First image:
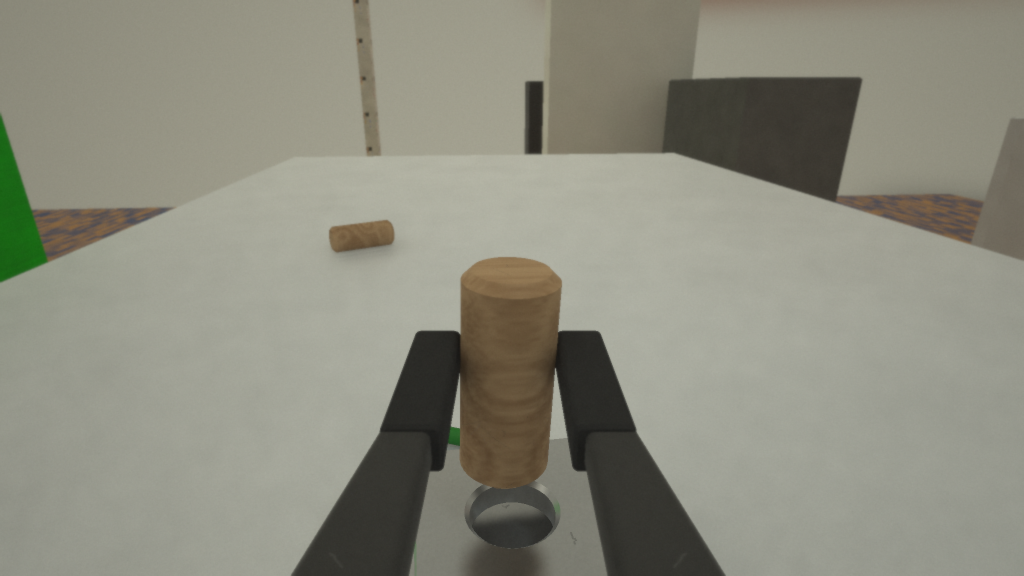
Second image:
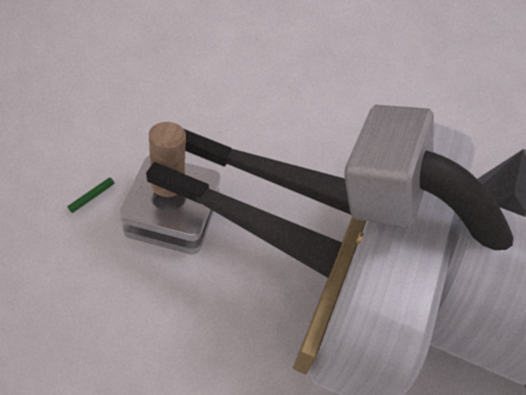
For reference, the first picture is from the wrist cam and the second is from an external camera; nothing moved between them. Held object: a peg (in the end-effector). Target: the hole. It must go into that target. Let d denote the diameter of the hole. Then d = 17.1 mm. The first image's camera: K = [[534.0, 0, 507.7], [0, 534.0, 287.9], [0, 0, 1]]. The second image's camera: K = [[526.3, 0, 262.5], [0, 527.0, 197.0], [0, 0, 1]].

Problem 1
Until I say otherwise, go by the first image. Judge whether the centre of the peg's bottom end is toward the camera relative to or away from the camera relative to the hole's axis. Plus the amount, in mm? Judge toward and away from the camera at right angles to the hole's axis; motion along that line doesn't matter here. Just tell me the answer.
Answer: 1 mm toward

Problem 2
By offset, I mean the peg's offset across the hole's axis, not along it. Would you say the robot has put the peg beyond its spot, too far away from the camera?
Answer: No

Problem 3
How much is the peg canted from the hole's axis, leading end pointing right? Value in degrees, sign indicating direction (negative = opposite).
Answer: -2

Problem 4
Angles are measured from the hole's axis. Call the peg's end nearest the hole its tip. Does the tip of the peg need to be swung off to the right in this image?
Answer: Yes.
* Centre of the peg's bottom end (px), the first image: (503, 464)
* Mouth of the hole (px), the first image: (512, 509)
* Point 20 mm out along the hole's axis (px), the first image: (512, 424)
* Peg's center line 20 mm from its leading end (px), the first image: (507, 371)
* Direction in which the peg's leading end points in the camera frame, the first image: [-0.04, 0.93, 0.37]
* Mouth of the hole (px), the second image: (168, 196)
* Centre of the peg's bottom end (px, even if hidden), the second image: (167, 185)
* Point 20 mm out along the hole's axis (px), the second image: (167, 172)
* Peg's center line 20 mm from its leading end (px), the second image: (167, 159)
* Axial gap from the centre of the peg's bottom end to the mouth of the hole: 12 mm
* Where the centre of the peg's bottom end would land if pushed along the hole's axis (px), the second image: (168, 199)
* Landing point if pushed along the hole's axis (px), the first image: (503, 513)

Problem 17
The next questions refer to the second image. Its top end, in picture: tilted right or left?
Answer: right

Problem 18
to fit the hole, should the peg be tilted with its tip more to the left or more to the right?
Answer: right
